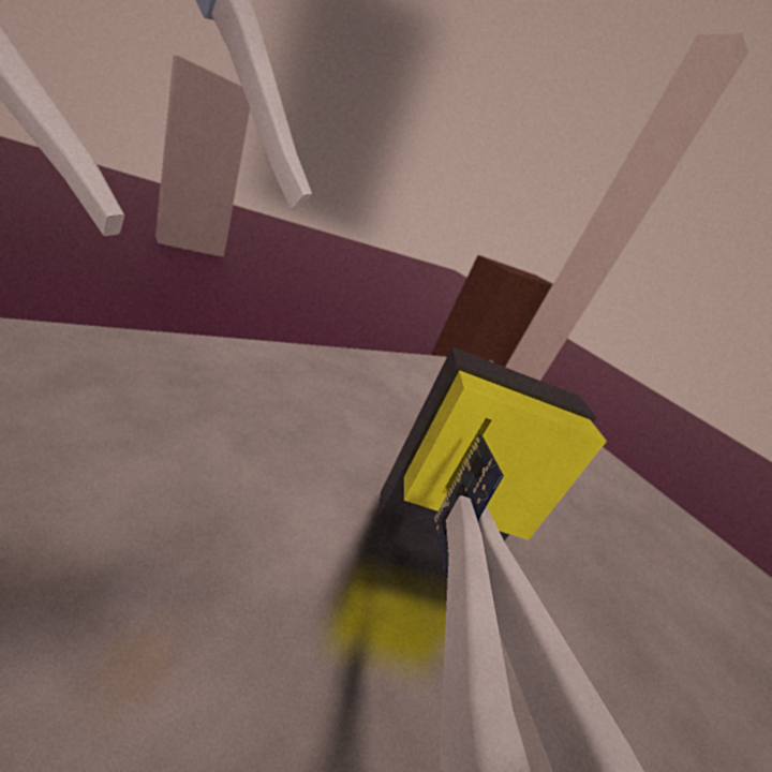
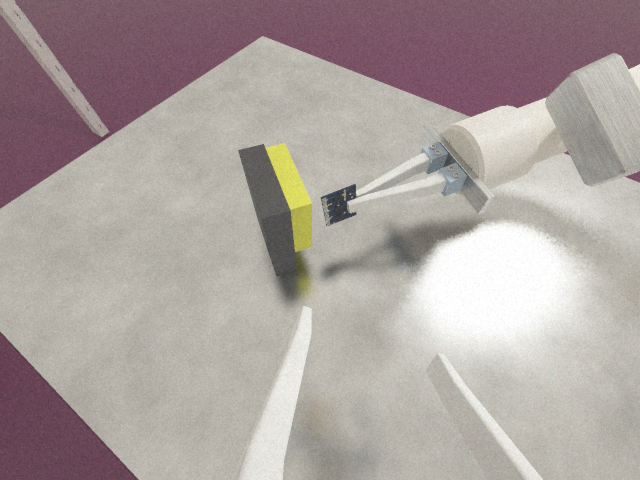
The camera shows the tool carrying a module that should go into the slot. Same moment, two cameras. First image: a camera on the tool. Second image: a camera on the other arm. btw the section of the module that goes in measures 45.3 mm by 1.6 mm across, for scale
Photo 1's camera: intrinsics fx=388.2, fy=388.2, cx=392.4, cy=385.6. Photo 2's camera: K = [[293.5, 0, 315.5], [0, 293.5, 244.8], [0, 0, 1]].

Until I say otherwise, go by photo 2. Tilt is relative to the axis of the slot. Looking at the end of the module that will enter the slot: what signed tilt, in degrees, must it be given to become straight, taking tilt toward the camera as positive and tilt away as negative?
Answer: 7°
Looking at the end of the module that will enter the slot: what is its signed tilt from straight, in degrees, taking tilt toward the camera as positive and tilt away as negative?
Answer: -7°
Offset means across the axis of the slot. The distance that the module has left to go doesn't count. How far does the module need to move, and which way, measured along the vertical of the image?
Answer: 5 mm toward the top
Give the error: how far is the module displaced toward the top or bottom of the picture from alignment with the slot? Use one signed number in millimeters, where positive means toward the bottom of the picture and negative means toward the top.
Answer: +5 mm
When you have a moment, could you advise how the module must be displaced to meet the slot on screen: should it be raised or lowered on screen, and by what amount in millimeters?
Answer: Raised, 5 mm
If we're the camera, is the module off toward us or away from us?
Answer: toward us
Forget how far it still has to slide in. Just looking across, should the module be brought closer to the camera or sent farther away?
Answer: farther away
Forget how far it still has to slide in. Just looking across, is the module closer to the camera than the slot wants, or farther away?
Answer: closer
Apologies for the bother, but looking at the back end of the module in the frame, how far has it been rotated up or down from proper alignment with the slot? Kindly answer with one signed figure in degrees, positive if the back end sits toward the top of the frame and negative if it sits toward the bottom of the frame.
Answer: +5°
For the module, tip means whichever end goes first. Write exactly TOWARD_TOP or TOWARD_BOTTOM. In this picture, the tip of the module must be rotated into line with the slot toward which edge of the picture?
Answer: TOWARD_TOP
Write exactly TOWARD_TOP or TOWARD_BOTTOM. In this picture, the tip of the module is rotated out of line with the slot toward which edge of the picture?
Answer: TOWARD_BOTTOM
